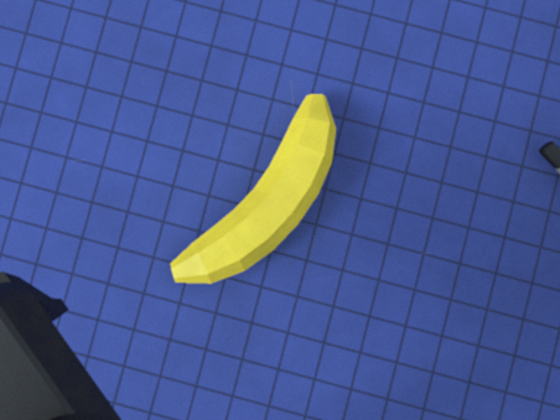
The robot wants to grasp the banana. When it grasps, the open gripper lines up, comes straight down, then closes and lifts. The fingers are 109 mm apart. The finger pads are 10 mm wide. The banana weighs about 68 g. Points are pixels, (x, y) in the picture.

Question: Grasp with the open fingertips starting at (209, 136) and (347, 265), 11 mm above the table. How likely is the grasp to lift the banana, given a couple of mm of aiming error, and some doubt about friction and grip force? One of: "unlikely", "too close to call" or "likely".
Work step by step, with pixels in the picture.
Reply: Way in: clear.
The fingers overlap it by 17 mm from their tips.
Width at the pads: 33 mm
Once gripped, the pads press on it about 5° from head-on.
Weight: about 68 g
Center of mass: (269, 200), 6 mm horizontally from the middle of where it's gripped
The pads can hold that.
Answer: likely
